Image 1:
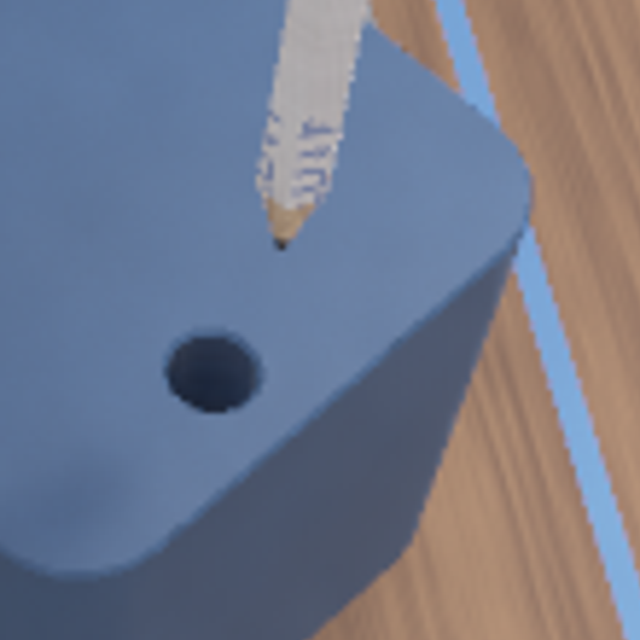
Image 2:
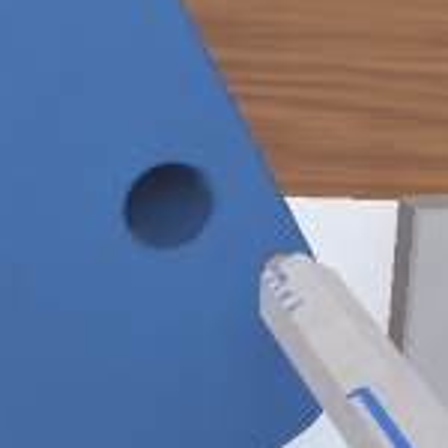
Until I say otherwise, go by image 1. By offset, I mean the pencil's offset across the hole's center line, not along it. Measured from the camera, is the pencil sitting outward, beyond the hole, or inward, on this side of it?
Inward

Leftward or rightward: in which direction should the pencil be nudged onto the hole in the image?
Leftward

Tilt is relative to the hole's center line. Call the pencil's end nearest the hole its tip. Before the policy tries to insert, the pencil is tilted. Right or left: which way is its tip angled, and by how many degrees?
Right, 2 degrees

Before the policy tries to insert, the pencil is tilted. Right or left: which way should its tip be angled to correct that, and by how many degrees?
Left, 2 degrees

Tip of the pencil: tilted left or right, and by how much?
Right by 2°

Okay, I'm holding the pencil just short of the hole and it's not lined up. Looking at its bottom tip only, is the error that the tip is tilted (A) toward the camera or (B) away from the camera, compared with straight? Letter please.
A

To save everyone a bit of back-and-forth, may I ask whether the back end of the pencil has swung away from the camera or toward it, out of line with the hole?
Away

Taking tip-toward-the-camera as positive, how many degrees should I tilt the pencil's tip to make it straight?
-4 degrees
